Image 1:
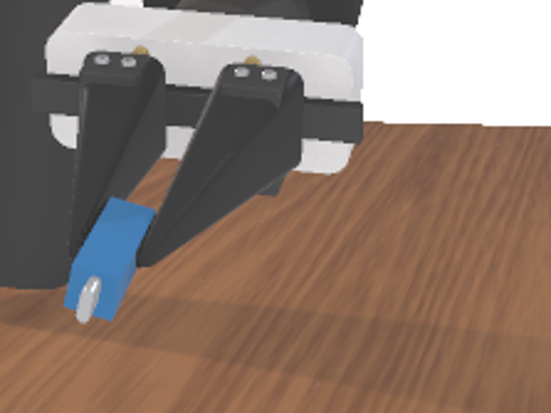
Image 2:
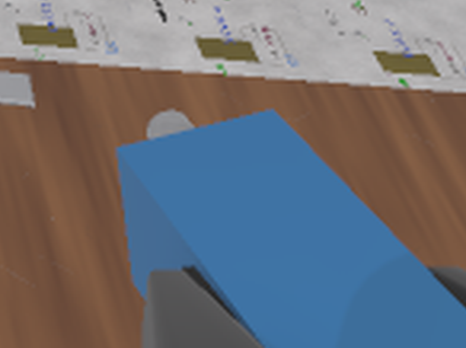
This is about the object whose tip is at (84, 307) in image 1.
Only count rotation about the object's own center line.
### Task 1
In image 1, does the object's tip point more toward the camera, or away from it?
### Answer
toward

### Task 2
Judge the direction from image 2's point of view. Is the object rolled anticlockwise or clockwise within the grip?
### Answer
anticlockwise

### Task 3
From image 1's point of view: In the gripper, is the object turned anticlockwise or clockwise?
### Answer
clockwise

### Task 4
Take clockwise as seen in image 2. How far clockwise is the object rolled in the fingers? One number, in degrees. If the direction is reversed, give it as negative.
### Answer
-13

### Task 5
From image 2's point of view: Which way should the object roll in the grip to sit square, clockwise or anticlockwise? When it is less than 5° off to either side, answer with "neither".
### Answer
clockwise
